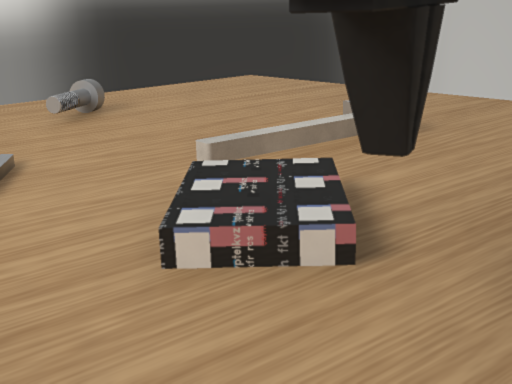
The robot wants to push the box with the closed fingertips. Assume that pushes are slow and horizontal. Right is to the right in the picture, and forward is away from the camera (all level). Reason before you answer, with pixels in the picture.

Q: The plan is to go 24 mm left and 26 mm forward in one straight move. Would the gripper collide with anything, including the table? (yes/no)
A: Path of the gripper's tip: [388, 152] to [317, 140]
Height above the table: 67 mm to 67 mm
Nothing is in the way.
Answer: no
